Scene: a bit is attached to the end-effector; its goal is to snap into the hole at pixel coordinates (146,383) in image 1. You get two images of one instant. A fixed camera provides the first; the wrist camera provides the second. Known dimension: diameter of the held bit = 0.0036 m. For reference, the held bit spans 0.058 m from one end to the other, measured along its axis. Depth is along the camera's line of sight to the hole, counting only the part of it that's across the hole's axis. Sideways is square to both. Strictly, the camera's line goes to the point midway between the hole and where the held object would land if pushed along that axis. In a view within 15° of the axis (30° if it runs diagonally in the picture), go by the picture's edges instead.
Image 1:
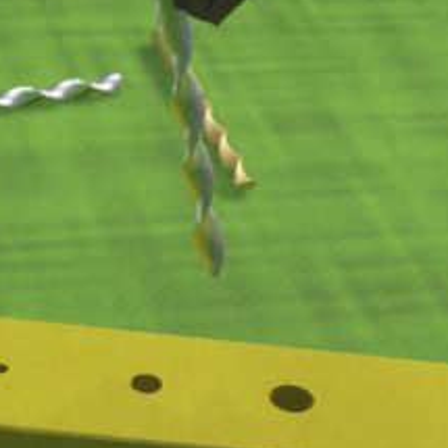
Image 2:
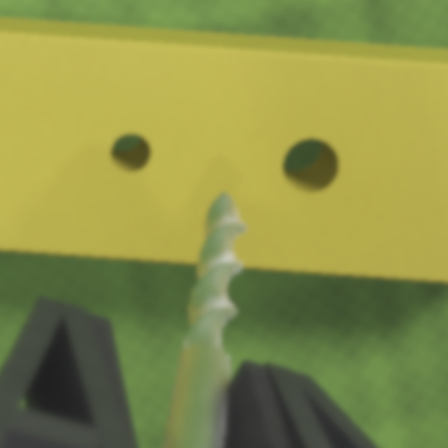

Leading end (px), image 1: (212, 268)
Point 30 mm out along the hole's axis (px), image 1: (167, 171)
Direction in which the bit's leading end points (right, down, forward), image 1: [0.13, 0.81, 0.57]
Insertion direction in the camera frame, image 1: [-0.10, 0.83, 0.55]
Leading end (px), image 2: (227, 211)
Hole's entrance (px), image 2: (130, 152)
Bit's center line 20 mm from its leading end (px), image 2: (214, 298)
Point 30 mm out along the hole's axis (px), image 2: (176, 262)
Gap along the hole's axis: 17 mm
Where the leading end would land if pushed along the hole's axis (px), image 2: (195, 153)
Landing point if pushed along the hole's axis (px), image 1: (198, 387)
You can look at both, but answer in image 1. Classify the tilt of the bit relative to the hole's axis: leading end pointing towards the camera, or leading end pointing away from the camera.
Away
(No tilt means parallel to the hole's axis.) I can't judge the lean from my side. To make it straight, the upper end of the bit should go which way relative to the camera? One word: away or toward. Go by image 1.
away
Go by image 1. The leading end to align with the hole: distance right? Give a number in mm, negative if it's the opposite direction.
-6
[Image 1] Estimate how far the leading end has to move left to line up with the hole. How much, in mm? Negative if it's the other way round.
6
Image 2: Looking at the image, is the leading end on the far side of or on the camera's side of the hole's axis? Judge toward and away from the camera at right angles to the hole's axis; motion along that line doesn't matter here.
Far side
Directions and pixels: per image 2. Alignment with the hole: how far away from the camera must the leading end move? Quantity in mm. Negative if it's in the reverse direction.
-3
